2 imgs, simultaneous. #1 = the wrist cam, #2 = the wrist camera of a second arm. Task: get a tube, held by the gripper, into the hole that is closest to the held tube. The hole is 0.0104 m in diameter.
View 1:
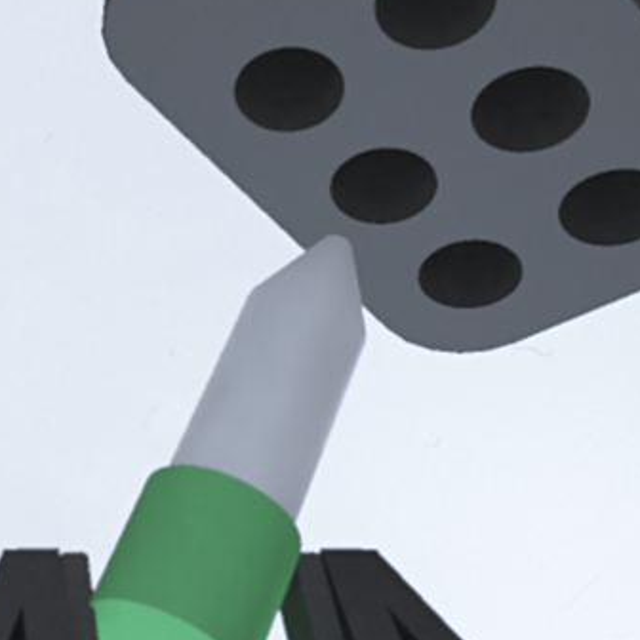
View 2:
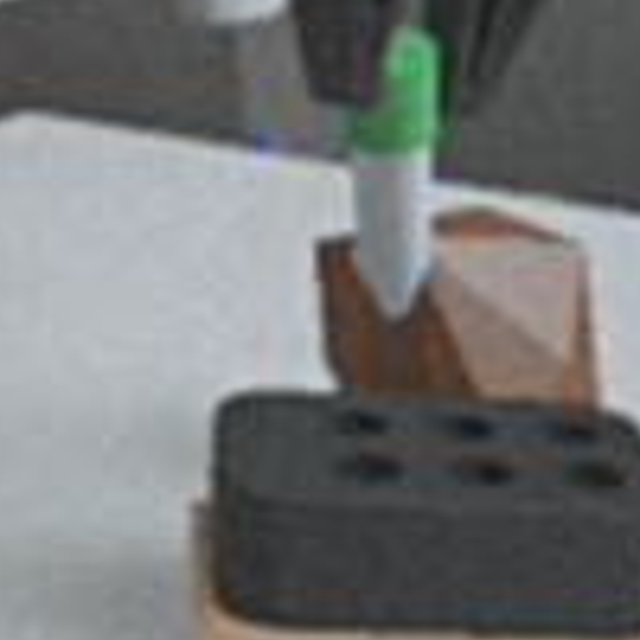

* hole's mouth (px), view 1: (288, 90)
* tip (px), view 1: (337, 245)
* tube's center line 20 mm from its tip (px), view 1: (259, 427)
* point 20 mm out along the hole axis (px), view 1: (293, 231)
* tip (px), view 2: (394, 311)
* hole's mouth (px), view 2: (366, 466)
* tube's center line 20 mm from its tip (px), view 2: (390, 187)
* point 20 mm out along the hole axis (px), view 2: (380, 330)
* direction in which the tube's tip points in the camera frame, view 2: [0.07, 0.78, 0.63]
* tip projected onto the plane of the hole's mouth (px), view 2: (379, 459)
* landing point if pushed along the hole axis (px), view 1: (326, 89)
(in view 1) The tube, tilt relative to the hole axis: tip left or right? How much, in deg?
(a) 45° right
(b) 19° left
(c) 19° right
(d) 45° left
c
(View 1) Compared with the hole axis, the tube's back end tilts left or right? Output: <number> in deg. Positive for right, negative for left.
-19
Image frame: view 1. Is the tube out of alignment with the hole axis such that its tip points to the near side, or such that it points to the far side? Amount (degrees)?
near side, 2°
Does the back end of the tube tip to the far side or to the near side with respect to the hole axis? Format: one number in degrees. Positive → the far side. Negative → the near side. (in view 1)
2
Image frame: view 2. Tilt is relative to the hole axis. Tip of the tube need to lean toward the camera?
Yes
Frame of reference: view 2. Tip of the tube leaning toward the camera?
No
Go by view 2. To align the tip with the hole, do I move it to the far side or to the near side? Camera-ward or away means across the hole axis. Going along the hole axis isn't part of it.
near side
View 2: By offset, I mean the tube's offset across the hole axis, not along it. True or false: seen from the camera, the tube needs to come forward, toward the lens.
True
